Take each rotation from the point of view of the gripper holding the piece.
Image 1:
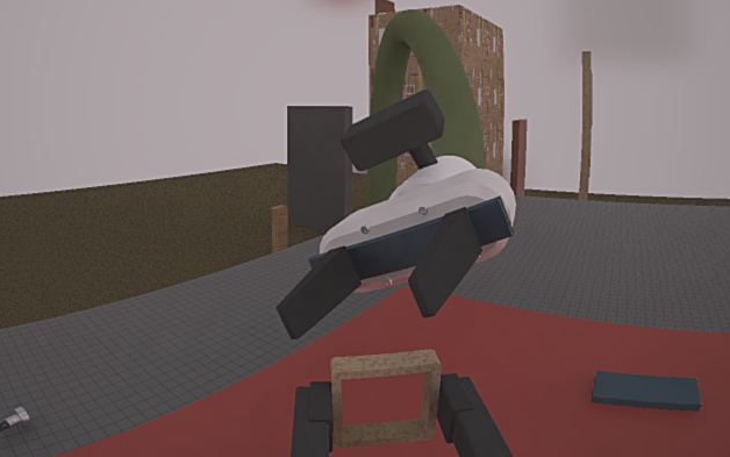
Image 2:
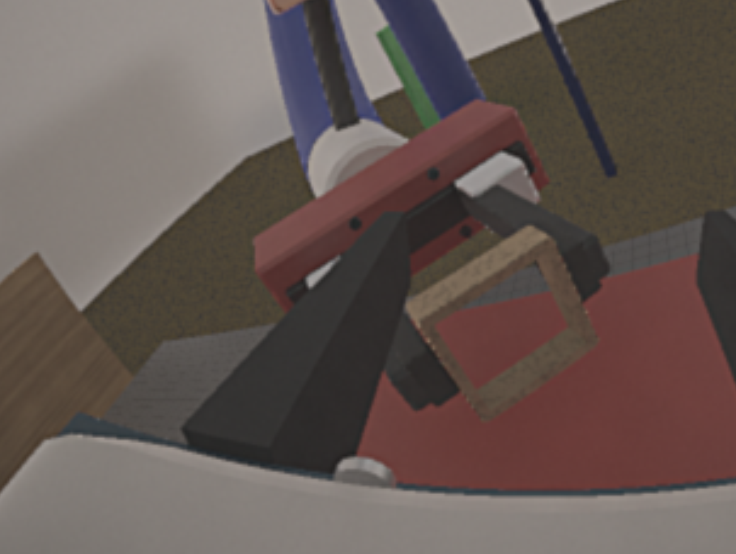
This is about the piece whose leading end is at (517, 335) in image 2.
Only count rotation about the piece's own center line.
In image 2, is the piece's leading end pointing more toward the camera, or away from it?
toward
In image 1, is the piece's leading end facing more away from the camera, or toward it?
away
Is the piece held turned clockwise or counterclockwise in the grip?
counterclockwise
